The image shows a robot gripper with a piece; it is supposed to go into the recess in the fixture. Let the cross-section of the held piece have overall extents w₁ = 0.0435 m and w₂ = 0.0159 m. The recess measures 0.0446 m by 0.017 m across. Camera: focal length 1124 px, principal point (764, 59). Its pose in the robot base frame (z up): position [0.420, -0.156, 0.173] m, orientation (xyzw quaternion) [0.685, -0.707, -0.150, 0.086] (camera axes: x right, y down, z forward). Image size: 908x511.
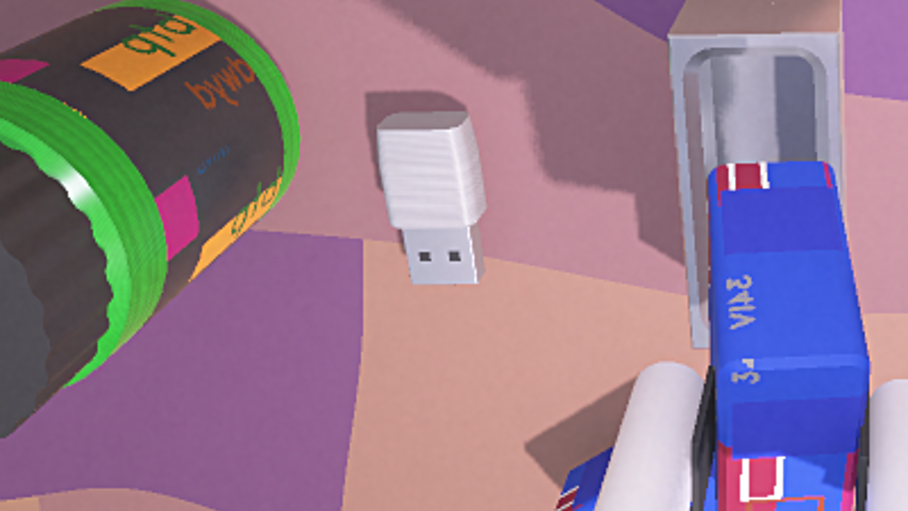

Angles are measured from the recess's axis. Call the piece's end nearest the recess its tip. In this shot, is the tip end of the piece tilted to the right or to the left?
It's tilted to the left.

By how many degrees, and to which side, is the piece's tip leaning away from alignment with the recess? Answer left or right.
12 degrees, left

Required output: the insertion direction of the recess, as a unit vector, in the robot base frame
[0.00, 0.00, -1.00]

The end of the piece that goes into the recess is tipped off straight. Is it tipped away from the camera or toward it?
toward

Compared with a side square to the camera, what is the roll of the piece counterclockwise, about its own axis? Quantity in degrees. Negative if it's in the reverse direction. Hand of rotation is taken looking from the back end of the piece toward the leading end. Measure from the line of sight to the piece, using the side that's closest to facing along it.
-6

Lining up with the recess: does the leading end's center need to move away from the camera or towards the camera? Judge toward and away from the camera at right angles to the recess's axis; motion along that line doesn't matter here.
towards

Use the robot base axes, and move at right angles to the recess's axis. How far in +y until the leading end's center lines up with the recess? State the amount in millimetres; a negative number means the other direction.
2.3

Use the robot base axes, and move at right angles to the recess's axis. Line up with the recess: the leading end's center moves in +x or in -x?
+x

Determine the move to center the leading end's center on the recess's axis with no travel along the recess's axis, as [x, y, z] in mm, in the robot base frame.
[2.6, 2.3, 0.0]

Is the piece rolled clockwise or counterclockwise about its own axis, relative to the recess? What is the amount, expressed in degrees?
4 degrees clockwise

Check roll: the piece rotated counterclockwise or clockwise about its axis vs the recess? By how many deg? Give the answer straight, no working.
4 degrees clockwise

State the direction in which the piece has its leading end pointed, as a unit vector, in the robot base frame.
[0.32, 0.14, -0.94]

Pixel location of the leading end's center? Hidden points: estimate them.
(766, 276)

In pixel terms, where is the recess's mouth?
(760, 200)

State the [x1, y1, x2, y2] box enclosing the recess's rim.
[694, 59, 821, 329]

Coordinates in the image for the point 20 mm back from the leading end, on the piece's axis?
(780, 401)

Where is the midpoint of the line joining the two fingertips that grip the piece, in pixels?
(786, 413)

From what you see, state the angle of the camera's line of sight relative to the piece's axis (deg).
49

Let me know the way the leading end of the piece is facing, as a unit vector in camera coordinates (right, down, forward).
[-0.08, -0.61, 0.79]

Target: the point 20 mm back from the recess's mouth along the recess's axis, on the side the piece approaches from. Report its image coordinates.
(747, 267)

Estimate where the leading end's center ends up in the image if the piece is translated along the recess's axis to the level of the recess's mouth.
(776, 216)
